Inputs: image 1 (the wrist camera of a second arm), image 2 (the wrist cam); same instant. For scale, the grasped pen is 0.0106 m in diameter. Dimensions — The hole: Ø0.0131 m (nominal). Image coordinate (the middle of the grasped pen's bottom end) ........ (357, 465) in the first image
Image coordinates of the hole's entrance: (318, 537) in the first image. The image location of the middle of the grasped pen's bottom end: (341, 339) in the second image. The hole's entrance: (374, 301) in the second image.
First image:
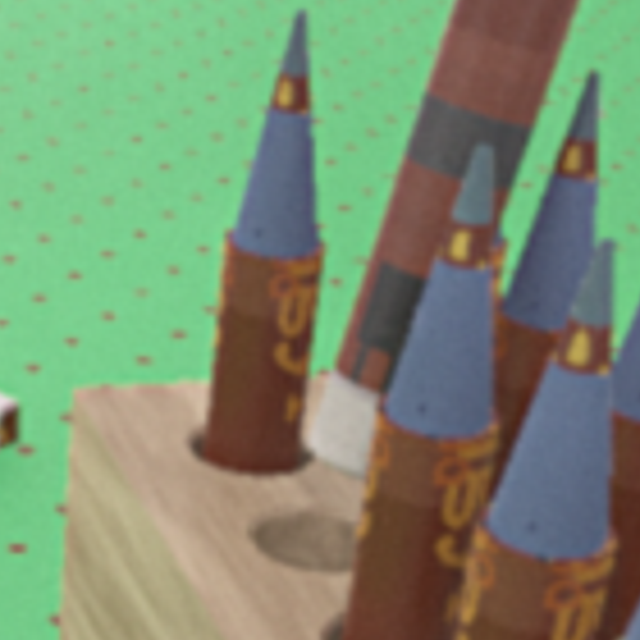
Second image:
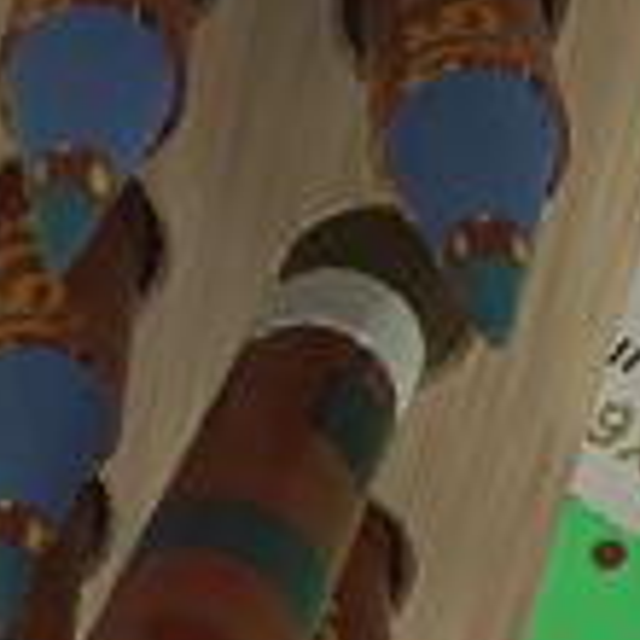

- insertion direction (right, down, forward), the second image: [0.13, -0.51, 0.85]
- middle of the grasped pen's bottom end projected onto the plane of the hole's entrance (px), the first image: (345, 540)
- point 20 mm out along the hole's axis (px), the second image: (383, 450)
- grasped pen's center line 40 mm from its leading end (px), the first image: (498, 55)
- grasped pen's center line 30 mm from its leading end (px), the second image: (226, 584)
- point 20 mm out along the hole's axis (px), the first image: (344, 351)
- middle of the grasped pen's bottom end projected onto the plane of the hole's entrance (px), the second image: (339, 281)
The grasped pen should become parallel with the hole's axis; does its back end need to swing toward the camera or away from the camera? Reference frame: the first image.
toward
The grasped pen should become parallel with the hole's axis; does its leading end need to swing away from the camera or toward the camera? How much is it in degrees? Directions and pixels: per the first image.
away, 7°
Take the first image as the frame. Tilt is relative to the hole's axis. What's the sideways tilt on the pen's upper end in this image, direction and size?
Right, 10°
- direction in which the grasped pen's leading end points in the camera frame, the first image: [-0.27, 0.86, 0.44]
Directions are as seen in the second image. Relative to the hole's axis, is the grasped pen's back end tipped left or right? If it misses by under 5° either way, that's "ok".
left
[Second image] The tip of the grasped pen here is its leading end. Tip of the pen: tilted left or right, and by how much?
Right by 12°
